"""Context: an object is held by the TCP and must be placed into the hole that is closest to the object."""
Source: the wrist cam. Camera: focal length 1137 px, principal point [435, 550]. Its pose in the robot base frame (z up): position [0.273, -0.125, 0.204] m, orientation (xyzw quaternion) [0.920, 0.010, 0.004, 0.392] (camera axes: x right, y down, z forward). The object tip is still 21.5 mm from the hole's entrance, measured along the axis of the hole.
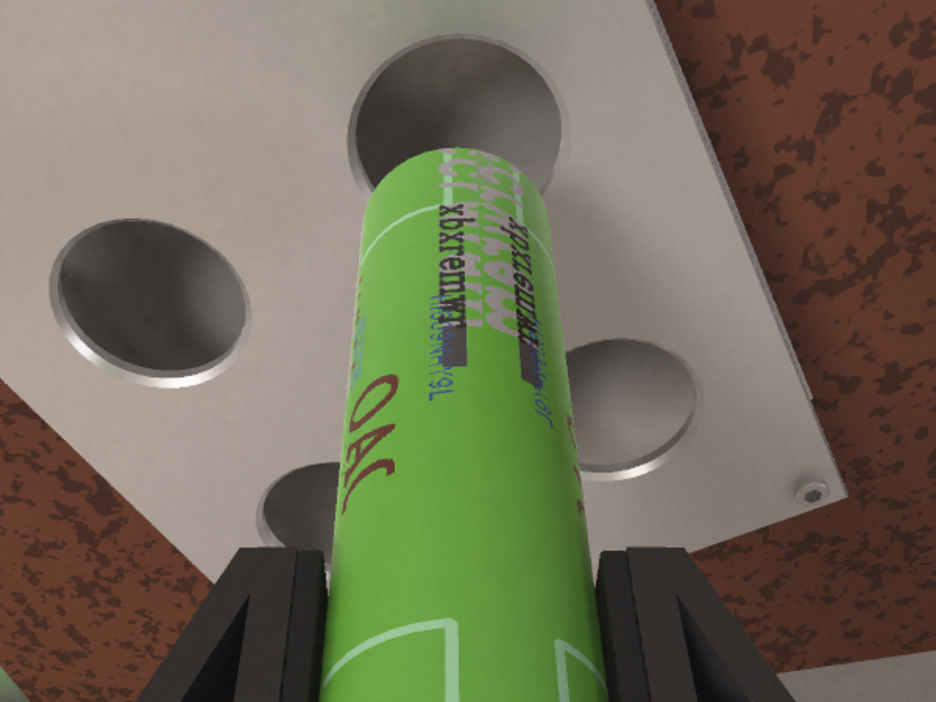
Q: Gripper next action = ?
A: It's lined up and straight, so guide it straight in.

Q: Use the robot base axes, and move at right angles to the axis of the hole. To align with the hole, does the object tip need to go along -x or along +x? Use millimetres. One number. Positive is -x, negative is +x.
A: -1

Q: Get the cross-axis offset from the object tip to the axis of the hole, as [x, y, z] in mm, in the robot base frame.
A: [0.7, 0.8, 0.0]

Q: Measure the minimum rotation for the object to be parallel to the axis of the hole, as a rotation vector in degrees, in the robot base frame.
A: [0, 0, 0]

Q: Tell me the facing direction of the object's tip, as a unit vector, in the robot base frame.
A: [0.00, 0.00, -1.00]

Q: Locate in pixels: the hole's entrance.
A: [459, 147]

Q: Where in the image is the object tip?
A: [455, 236]

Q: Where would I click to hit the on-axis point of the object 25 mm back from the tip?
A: [457, 358]

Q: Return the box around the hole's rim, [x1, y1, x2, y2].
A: [355, 42, 563, 239]

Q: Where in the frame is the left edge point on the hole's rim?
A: [355, 151]

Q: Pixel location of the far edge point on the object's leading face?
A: [457, 314]

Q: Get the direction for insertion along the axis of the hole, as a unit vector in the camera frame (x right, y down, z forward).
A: [0.00, -0.72, 0.69]

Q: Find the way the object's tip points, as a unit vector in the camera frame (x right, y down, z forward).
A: [0.00, -0.72, 0.69]

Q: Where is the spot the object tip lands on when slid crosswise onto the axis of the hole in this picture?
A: [461, 230]

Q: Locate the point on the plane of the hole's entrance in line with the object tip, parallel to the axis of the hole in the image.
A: [453, 153]

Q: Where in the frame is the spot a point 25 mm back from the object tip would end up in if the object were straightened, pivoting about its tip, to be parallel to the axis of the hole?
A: [458, 357]
